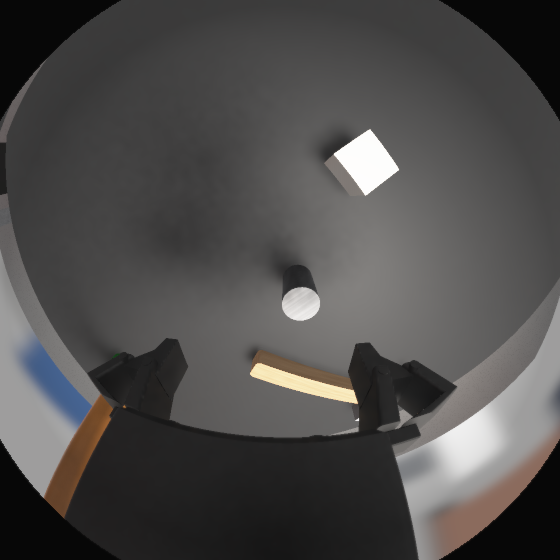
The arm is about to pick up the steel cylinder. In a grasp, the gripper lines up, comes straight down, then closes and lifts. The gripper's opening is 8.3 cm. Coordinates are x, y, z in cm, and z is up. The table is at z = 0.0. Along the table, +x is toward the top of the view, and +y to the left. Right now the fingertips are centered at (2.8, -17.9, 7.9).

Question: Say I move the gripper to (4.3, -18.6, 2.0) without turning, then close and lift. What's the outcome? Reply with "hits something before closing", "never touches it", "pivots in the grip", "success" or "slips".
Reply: success

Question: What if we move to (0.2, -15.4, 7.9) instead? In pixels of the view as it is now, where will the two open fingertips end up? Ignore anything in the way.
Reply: (161, 378) and (296, 393)

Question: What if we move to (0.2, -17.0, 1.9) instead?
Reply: (210, 327) and (313, 329)

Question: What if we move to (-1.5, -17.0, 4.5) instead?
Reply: (205, 364) and (316, 368)

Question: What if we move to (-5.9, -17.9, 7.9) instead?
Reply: (218, 429) and (324, 433)

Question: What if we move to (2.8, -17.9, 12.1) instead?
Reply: (147, 422) and (376, 437)

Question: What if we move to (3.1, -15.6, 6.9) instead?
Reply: (155, 334) and (302, 343)

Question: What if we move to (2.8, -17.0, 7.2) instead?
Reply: (173, 343) and (330, 350)

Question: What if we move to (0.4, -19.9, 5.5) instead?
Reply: (235, 359) and (363, 357)
